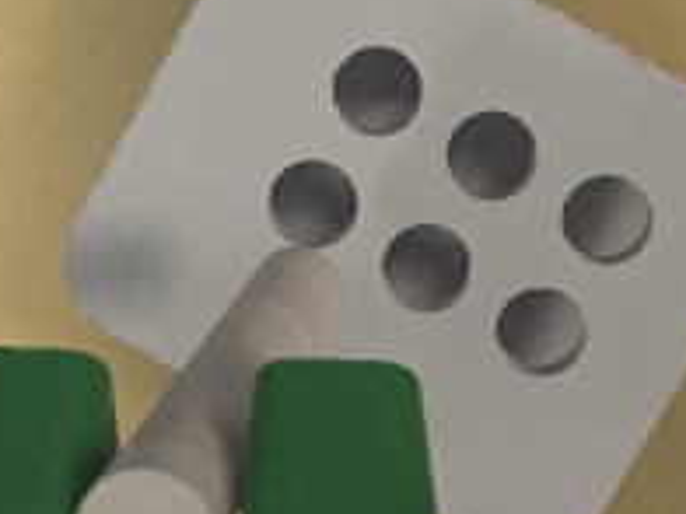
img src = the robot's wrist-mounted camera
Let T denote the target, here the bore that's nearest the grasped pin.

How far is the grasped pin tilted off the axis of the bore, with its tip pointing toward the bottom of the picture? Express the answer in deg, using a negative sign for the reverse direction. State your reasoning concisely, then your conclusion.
Tip at (297, 291)
30 mm back along its center line: (227, 405)
If it were straight, that would be at (274, 403)
The difference has a component of 3.3 px toward the bottom of the picture
At about 16.58 px/mm, that's 3.3 / 16.58 = 0.2 mm
Its rear end leans asin(0.2 / 30) = 0° that way
=> 0
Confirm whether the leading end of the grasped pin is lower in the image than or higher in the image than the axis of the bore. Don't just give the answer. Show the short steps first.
Tip at (297, 291), bore at (312, 204)
Gap along the axis ≈ 20.7 mm
Pushed straight in, it lands at (308, 237)
Its miss has a component of 33.3 px toward the bottom of the picture
Scale that way ≈ 11.54 px/mm
Offset = 33.3 / 11.54 = 2.9 mm
=> Lower
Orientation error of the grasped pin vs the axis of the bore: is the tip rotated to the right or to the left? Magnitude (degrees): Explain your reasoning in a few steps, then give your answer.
Tip at (297, 291)
30 mm back along its center line: (227, 405)
If it were straight, that would be at (274, 403)
The difference has a component of 47.9 px to the left
At about 16.95 px/mm, that's 47.9 / 16.95 = 2.8 mm
Its rear end leans asin(2.8 / 30) = 5° that way, so its tip points to the right
=> Right, 5 degrees
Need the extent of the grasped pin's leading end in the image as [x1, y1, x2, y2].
[252, 246, 342, 335]
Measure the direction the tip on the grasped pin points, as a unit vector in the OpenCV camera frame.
[0.15, -0.10, 0.98]
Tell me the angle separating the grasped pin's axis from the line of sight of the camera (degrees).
15 degrees
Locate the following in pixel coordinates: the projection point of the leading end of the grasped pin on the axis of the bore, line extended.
(302, 253)
